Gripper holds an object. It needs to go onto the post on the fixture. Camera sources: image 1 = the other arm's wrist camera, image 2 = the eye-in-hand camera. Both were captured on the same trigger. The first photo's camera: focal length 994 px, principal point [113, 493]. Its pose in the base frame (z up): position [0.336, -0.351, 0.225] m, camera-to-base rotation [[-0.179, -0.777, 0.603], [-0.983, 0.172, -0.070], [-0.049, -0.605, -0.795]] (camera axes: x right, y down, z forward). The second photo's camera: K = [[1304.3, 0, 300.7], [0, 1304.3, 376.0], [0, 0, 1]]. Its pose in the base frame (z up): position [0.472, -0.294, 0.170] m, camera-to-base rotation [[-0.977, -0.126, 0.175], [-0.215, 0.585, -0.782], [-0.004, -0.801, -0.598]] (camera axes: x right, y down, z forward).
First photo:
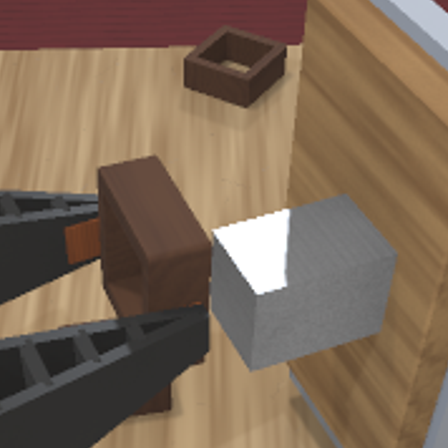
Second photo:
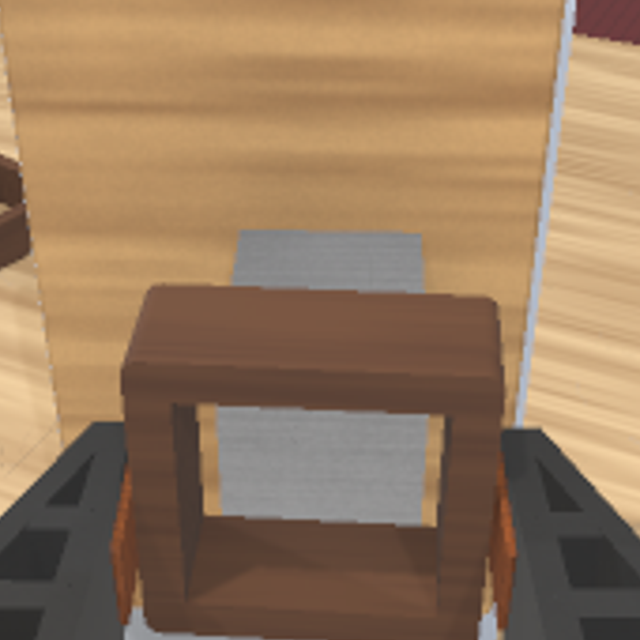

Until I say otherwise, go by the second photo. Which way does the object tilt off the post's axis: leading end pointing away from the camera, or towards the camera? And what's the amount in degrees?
1° away

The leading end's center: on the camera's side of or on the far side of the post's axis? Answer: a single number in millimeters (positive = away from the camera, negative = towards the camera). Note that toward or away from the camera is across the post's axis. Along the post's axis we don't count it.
-15.5

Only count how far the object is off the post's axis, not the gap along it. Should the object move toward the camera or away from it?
away
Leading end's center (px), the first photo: [181, 260]
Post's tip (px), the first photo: [231, 302]
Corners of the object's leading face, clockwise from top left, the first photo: [155, 151], [213, 244], [205, 366], [154, 273]
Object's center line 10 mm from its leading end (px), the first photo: [134, 271]
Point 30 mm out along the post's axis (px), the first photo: [101, 340]
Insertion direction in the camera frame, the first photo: [0.94, -0.30, 0.17]
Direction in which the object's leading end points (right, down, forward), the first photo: [0.95, -0.26, 0.17]
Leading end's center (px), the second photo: [320, 428]
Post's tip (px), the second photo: [321, 470]
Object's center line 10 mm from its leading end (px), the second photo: [312, 498]
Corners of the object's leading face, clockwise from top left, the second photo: [145, 280], [500, 294], [473, 558], [166, 542]
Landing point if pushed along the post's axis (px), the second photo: [324, 353]
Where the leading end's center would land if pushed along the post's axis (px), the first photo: [235, 244]
